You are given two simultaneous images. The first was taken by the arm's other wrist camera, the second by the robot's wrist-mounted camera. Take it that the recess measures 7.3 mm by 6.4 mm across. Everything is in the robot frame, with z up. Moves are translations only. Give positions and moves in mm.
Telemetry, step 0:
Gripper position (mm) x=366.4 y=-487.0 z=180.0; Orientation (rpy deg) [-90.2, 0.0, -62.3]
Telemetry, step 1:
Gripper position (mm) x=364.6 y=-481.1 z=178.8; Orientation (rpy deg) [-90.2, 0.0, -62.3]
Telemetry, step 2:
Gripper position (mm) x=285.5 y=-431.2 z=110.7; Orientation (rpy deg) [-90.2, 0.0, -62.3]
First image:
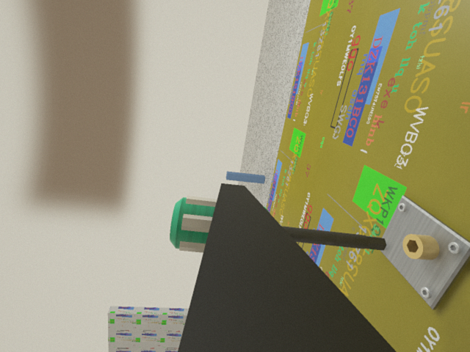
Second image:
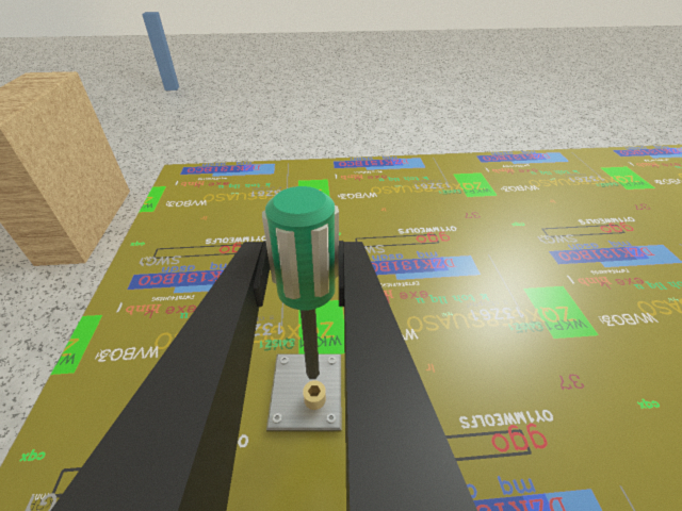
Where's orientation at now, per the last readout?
[-90.2, 0.0, -62.3]
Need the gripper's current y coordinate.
-431.2
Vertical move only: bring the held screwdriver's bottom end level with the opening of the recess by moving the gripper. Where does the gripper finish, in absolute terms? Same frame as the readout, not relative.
x=285.5 y=-431.2 z=93.6
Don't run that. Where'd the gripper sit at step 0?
x=366.4 y=-487.0 z=180.0
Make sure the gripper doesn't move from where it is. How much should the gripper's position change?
x=0.0 y=0.0 z=0.0
